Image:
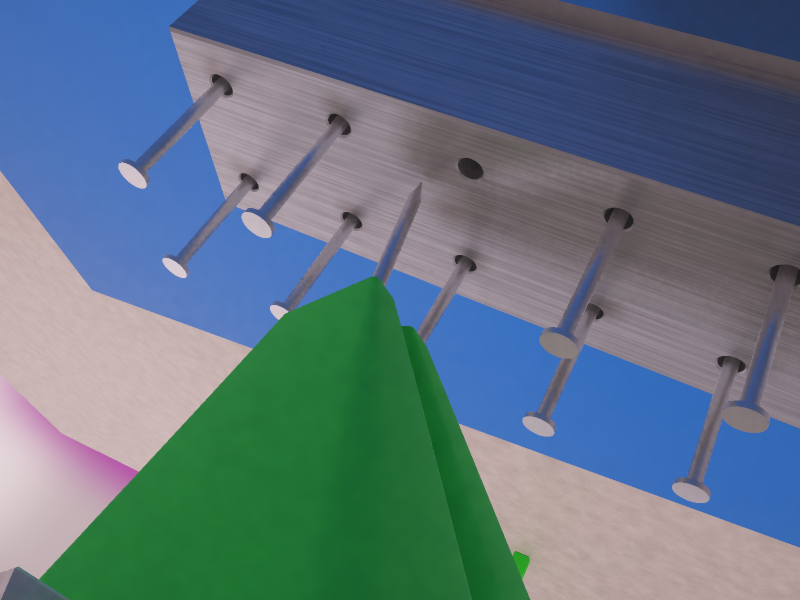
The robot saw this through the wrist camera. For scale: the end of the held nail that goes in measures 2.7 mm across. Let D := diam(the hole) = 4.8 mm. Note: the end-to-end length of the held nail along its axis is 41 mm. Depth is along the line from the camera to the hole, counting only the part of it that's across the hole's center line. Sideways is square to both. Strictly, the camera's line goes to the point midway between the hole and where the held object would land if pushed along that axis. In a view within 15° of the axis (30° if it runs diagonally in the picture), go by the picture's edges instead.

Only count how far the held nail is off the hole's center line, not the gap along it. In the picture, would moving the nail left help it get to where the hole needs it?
No
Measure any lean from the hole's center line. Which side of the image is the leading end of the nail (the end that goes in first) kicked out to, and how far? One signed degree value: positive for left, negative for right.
9°
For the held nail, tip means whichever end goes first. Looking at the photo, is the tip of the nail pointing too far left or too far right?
It's pointing too far left.
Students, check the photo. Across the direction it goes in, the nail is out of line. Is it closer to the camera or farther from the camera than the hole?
Farther
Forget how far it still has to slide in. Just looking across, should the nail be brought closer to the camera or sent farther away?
closer
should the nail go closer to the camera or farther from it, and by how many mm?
closer to the camera, 8.0 mm
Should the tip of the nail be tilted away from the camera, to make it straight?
Yes
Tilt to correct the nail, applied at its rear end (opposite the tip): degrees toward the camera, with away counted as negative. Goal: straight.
2°
